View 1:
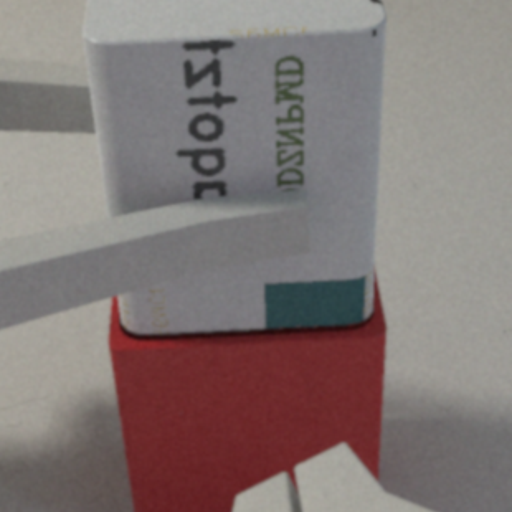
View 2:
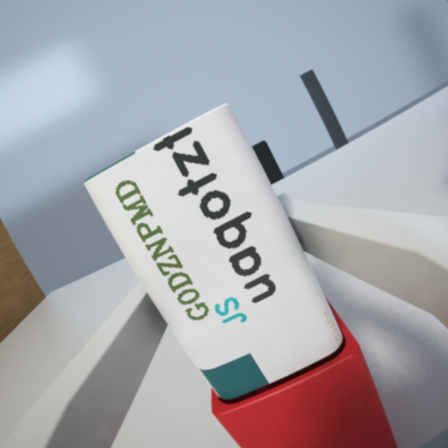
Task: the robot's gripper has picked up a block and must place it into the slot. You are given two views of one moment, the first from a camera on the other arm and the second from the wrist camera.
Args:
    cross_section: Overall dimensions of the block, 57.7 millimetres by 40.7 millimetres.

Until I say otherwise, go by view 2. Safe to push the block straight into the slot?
Yes. It's lined up and straight, so push it straight in.
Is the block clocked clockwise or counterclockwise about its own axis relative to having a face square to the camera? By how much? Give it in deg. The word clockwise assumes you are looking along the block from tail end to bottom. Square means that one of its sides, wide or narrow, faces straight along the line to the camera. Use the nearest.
6° clockwise
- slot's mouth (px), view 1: [244, 278]
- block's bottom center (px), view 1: [244, 274]
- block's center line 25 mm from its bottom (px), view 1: [240, 187]
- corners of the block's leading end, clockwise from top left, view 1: [129, 230], [353, 219], [373, 323], [121, 335]
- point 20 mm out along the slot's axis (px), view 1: [240, 210]
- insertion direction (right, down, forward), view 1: [0.04, 0.78, 0.63]
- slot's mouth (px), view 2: [268, 330]
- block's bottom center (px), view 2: [267, 328]
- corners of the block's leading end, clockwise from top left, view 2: [214, 313], [299, 272], [347, 345], [218, 403]
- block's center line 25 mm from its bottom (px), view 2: [235, 271]
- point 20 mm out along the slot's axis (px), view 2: [244, 286]
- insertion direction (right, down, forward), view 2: [0.47, 0.88, 0.08]
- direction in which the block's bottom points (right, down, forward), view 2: [0.47, 0.88, 0.07]
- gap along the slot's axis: 1.2 mm
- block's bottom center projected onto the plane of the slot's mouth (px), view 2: [268, 330]
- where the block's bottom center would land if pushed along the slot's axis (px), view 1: [244, 278]
